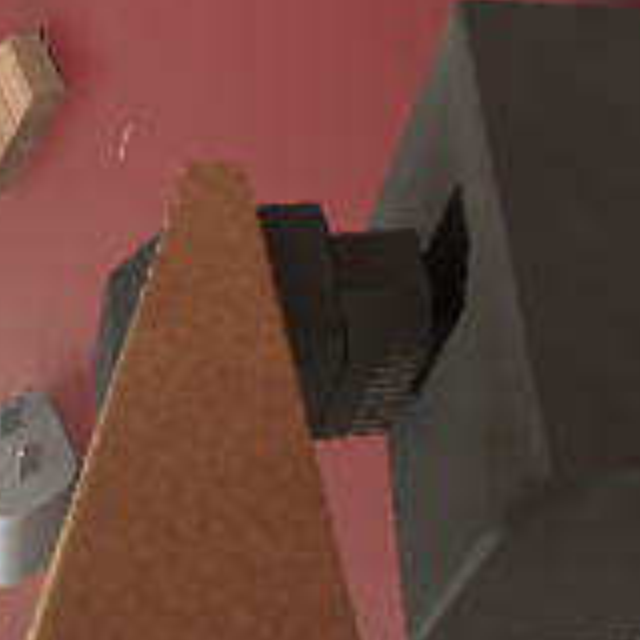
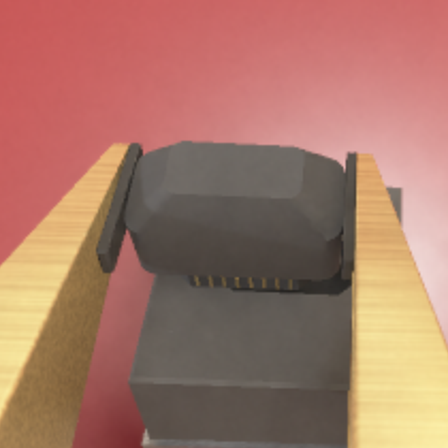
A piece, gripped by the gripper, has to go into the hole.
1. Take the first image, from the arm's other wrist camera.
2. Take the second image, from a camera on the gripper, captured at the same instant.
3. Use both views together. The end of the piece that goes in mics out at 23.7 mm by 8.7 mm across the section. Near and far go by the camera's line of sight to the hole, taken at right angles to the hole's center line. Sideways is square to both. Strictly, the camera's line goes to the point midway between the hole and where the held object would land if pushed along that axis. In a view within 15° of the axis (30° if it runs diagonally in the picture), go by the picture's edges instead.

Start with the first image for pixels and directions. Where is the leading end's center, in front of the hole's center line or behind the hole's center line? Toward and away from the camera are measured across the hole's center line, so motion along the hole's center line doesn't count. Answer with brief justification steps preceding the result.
The first image: leading end at x=397, y=342, hole at x=432, y=301
The second image: leading end at x=247, y=264, hole at x=288, y=268
Let g be the gap along the axis, d the offset away from the first image's camera, and s the offset downward in the first image
s ≈ 3.3 mm
In the first image it looks 3.2 mm out along the axis: 0.96 g + 0.28 d = 3.2
In the second image it looks -6.4 mm across the axis (right is positive): -0.84 d - 0.54 s = -6.4
Solving: g = 1.7 mm, d = 5.5 mm
So: Behind

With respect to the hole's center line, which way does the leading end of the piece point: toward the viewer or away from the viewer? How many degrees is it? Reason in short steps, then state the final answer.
If it were straight, the piece would be seen about 75° from end-on
It's seen about 73° from end-on
Its tail end leans 75 - 73 = 2° toward the viewer, so its leading end points away from the viewer
So: Away, 2°

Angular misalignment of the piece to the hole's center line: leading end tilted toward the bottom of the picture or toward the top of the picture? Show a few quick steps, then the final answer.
Leading end at x=397, y=342
20 mm back along its center line: x=178, y=361
If it were straight, that would be at x=177, y=338
The difference has a component of 23.2 px toward the bottom of the picture
At about 12.9 px/mm, that's 23.2 / 12.9 = 1.8 mm
Its tail end leans asin(1.8 / 20) = 5° that way, so its leading end points toward the top of the picture
So: Up

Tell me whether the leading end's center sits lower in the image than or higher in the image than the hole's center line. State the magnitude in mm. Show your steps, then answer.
Leading end at x=397, y=342, hole at x=432, y=301
Gap along the axis ≈ 1.7 mm
Pushed straight in, it lands at x=416, y=342
Its miss has a component of 41.3 px toward the bottom of the picture
Scale that way ≈ 12.44 px/mm
Offset = 41.3 / 12.44 = 3.3 mm
So: Lower, 3.3 mm
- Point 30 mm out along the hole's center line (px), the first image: x=87, y=293
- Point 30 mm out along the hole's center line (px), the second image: x=283, y=143
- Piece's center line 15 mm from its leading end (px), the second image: x=241, y=215
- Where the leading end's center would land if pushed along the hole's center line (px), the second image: x=248, y=270

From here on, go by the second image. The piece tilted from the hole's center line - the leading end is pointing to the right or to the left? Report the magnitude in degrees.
0°
